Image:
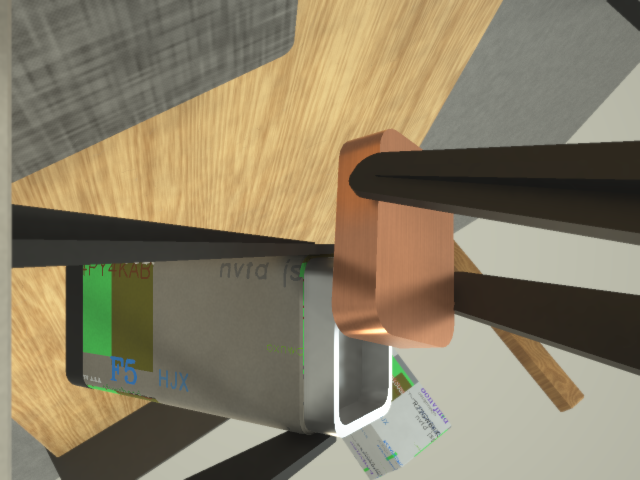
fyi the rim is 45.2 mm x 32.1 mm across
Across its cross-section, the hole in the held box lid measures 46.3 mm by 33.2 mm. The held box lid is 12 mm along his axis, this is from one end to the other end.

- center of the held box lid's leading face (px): (377, 246)
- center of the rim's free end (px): (365, 341)
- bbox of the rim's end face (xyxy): [334, 256, 391, 442]
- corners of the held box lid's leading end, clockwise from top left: (339, 131), (415, 180), (413, 351), (329, 333)
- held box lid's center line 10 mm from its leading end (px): (411, 241)
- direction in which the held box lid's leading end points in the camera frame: [-0.77, 0.13, 0.62]
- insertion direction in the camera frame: [-0.84, 0.00, 0.55]
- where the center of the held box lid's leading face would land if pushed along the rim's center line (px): (362, 246)
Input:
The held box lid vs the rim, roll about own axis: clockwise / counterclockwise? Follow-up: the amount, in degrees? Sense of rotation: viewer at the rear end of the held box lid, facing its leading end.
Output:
clockwise, 15°
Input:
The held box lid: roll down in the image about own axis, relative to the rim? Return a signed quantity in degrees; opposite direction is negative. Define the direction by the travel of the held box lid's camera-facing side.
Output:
-15
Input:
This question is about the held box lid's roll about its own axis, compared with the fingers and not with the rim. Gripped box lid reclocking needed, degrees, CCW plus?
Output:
-23°
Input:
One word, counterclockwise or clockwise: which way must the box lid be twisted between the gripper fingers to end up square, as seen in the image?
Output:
clockwise
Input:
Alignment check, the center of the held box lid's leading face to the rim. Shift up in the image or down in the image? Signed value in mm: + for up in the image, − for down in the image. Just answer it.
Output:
-25.2
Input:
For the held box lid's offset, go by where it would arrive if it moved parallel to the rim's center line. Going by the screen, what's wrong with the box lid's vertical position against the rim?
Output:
It's high
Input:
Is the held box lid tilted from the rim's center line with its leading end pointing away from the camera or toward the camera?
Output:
away
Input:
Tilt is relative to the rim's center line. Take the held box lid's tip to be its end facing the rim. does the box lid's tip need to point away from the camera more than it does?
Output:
no
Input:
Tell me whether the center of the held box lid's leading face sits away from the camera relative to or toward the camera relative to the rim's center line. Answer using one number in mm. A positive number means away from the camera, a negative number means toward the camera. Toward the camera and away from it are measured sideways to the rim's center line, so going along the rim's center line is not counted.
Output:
-4.5
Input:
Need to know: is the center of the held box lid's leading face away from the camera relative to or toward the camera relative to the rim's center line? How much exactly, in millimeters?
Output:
toward, 4.5 mm
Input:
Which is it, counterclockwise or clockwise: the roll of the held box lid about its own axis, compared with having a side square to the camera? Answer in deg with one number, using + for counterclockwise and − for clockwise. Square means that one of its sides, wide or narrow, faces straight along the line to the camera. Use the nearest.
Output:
-19
